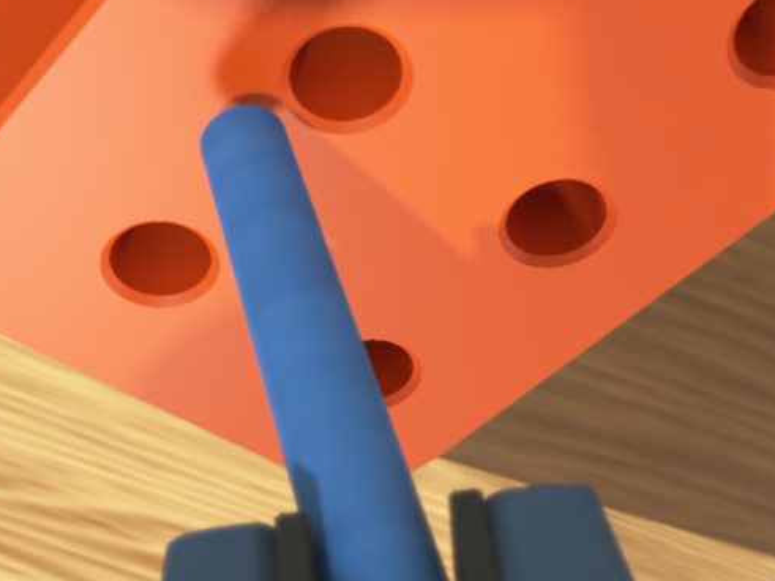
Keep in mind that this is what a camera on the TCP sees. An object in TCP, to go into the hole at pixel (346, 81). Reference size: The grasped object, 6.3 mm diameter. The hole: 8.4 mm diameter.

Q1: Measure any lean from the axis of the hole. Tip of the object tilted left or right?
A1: Left
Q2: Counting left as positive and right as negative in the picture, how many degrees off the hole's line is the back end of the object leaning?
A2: -9.1°
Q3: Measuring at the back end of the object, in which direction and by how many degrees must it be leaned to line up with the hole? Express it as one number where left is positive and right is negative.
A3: +9.1°
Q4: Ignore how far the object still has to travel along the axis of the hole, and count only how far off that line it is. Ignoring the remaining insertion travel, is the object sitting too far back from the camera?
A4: Yes.
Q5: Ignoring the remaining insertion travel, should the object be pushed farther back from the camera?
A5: No.
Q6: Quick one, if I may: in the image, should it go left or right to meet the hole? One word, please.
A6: right
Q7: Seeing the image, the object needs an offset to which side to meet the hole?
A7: The right
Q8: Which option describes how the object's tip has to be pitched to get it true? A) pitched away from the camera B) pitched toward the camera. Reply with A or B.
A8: B
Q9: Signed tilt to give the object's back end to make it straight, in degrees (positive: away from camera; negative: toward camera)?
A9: +1.8°
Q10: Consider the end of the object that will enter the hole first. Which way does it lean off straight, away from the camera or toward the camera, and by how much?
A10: Away from the camera, 1.8°
